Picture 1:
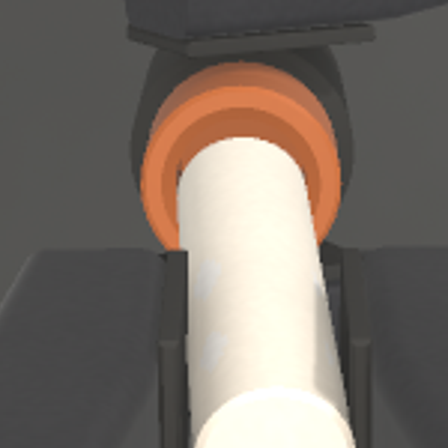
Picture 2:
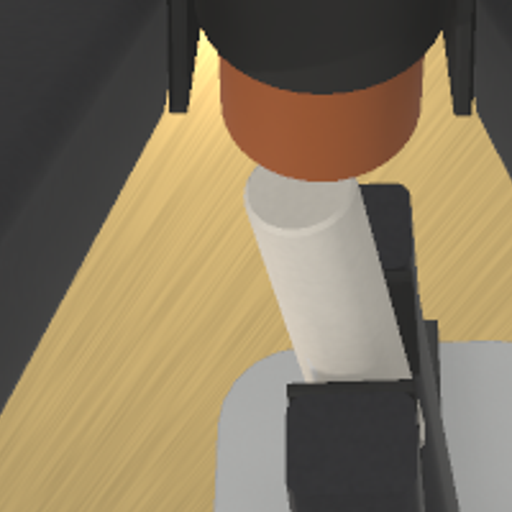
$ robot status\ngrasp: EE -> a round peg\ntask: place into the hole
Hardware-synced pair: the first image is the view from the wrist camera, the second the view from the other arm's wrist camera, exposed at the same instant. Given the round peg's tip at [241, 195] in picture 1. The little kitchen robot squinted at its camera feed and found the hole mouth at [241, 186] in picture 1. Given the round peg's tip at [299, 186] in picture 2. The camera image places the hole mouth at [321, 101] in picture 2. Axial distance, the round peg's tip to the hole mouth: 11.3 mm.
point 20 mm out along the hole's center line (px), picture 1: [239, 246]
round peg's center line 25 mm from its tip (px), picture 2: [351, 353]
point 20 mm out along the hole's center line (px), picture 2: [319, 242]
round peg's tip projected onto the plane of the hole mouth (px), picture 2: [298, 103]
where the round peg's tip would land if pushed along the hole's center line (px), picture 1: [242, 164]
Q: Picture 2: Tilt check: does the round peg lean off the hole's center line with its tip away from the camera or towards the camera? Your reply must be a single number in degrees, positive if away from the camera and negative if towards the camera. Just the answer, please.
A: +3.2
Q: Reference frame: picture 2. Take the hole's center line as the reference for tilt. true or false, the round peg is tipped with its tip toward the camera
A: false
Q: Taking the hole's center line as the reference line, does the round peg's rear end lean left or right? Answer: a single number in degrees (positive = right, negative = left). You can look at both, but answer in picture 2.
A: +10.6
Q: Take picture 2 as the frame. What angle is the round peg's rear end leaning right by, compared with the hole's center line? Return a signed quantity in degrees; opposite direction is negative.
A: +10.6
